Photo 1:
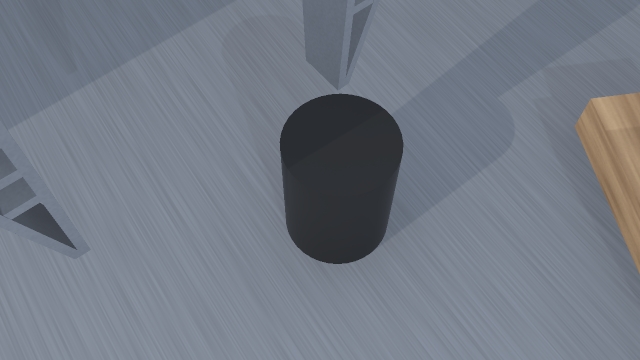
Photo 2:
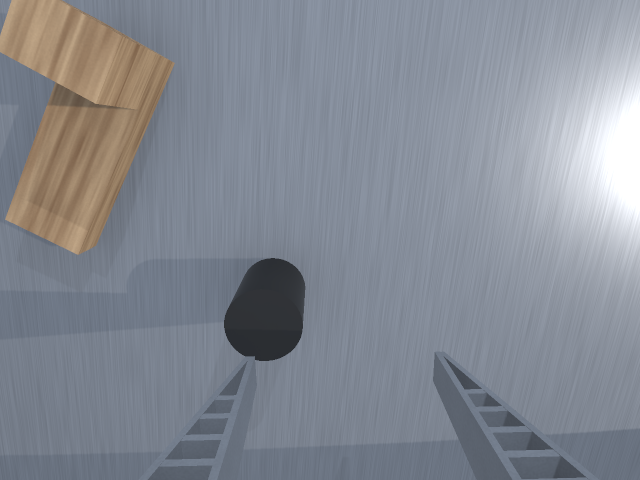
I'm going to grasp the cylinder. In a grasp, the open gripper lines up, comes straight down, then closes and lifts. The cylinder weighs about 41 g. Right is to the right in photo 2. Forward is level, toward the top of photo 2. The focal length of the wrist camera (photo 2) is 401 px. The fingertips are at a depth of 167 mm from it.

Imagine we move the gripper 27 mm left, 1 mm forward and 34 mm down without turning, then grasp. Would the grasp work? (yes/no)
yes
